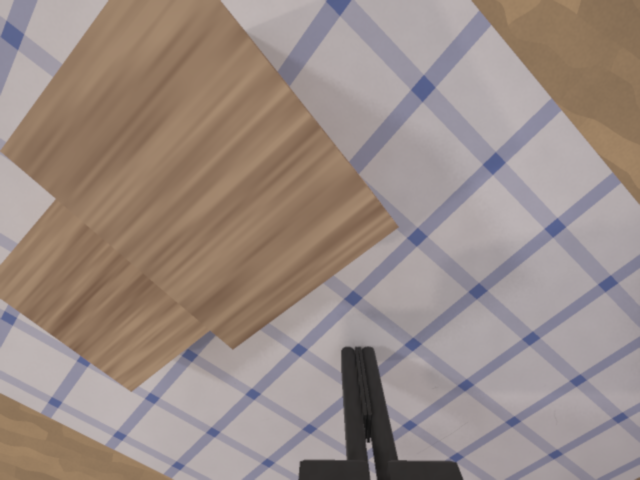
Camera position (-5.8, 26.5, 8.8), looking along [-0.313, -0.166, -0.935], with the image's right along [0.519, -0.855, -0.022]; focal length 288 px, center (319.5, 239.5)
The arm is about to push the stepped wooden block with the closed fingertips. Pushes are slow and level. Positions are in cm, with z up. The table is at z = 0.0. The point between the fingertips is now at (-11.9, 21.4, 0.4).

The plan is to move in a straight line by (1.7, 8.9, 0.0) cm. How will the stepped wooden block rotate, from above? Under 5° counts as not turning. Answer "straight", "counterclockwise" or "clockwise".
clockwise

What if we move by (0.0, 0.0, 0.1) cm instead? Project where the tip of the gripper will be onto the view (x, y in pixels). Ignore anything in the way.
(357, 361)

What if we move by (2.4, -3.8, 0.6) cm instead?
(489, 371)

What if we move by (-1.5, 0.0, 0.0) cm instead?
(336, 384)
